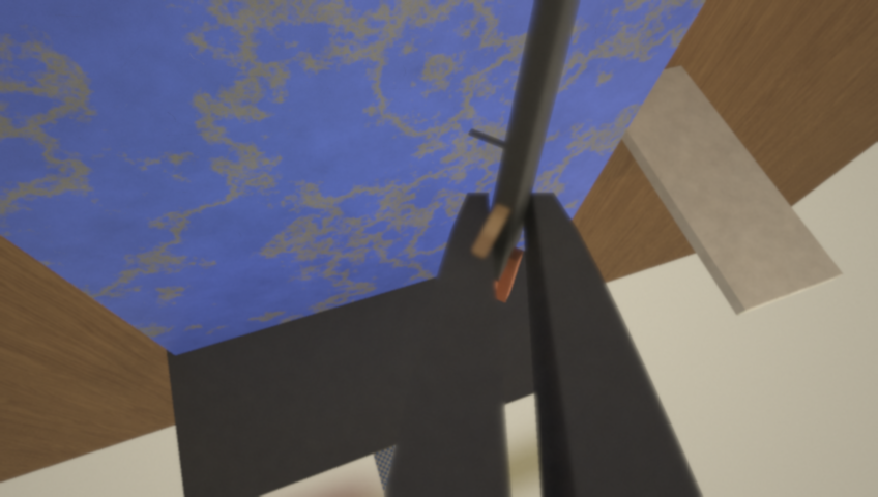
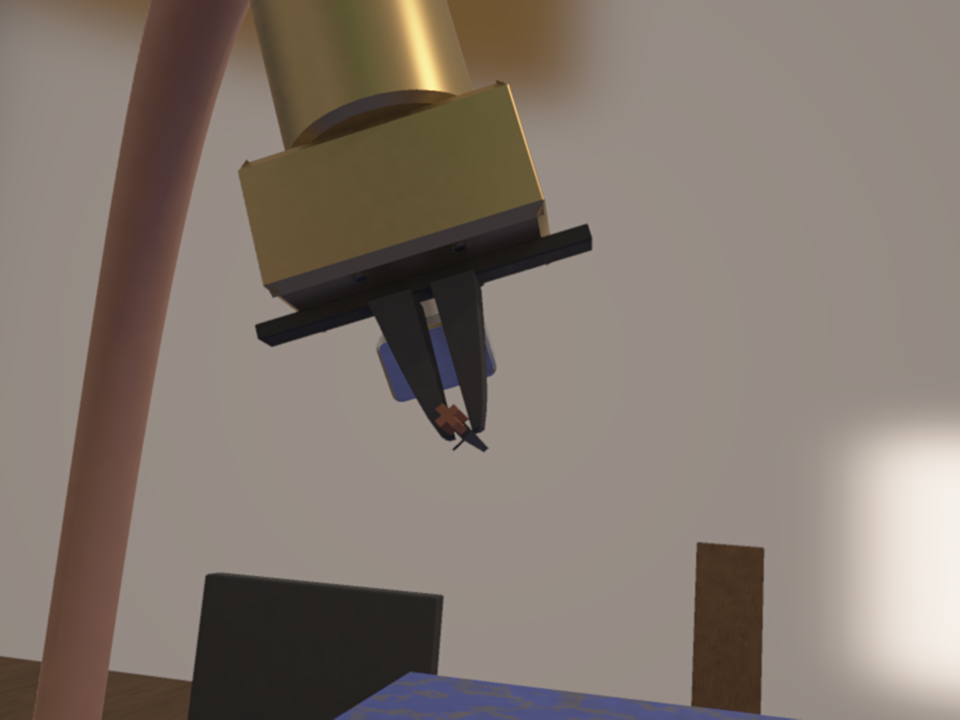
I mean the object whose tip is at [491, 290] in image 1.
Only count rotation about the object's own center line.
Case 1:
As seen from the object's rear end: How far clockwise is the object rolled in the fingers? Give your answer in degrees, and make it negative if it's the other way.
27.3

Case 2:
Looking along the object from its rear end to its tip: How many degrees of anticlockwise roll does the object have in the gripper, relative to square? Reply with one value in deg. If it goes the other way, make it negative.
-27.3

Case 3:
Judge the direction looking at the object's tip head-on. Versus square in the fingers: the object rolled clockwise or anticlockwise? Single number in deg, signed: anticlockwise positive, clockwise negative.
27.3

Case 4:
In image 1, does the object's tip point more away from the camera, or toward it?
Away

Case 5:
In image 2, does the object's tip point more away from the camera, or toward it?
Toward

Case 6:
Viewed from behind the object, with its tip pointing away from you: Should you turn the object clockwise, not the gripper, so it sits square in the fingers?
No
